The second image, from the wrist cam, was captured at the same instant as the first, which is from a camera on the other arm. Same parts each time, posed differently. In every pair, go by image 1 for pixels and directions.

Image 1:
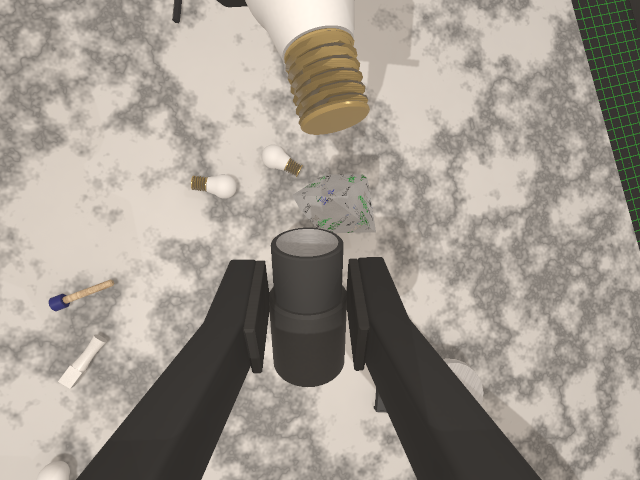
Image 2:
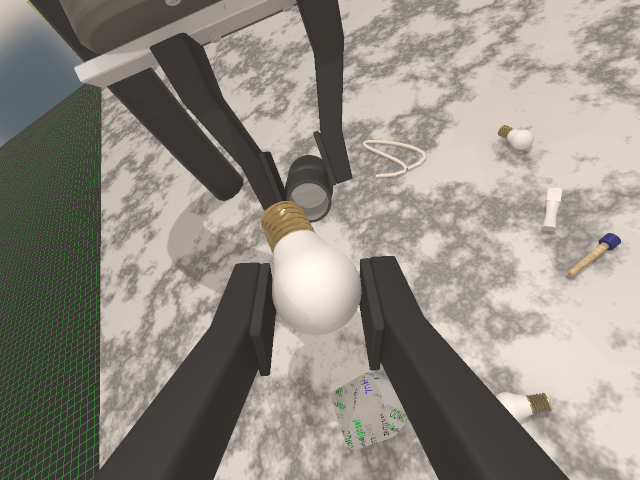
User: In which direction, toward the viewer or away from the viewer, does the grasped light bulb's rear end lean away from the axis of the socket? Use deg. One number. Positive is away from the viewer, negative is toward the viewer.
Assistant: 26
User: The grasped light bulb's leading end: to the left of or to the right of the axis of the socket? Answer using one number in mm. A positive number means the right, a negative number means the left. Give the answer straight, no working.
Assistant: 6
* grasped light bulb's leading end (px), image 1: [335, 121]

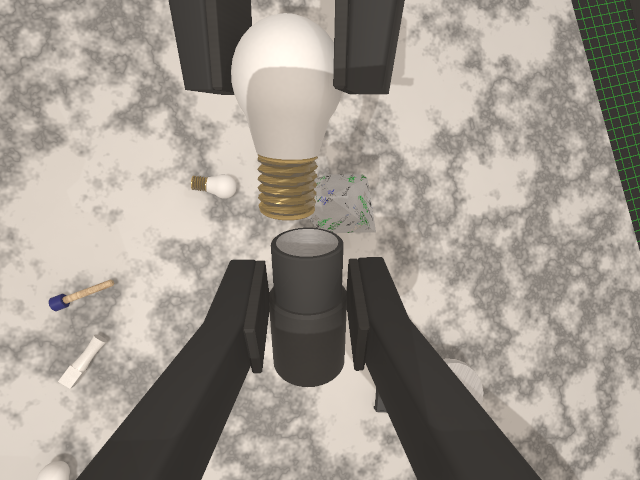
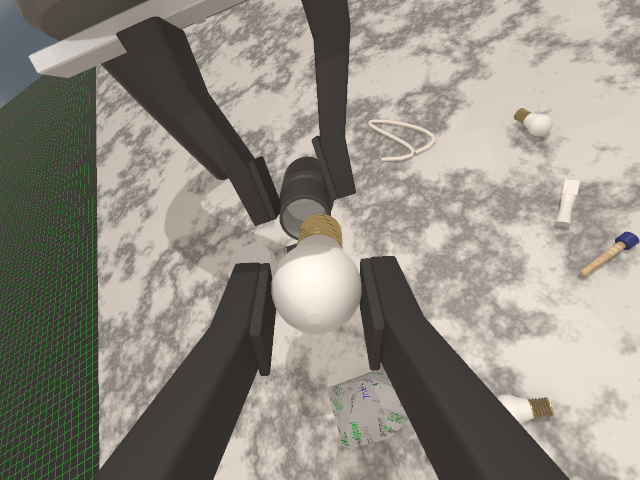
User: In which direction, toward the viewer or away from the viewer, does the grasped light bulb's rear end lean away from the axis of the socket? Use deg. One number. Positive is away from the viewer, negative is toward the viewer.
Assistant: -1
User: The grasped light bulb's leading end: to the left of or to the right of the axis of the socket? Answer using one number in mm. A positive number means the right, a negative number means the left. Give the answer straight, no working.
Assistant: -5
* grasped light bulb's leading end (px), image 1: [287, 210]
